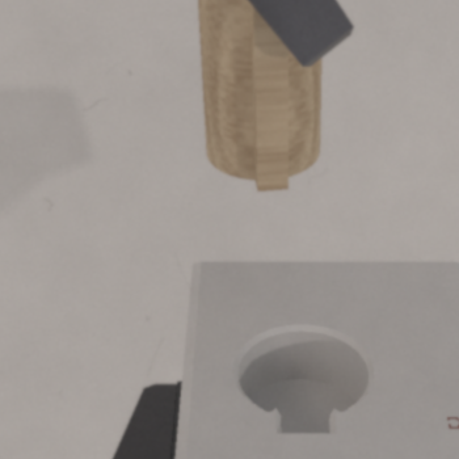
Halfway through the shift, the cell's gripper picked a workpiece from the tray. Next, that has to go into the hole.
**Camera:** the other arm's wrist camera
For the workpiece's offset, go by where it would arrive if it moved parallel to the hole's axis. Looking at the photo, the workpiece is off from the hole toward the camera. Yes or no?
No
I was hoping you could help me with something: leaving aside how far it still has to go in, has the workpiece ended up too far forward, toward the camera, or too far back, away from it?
back
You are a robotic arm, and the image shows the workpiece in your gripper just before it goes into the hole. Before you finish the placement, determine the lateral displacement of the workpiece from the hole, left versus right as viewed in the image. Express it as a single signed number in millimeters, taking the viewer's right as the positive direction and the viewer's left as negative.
-5.5 mm
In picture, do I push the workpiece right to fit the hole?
Yes
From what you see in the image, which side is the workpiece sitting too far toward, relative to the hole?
The left
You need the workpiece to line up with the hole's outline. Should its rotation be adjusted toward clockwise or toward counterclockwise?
It should be adjusted toward clockwise.
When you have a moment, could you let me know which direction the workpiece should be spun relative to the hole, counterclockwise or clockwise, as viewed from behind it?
Clockwise
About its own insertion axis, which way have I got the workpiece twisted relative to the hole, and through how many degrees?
Counterclockwise, through 7 degrees.
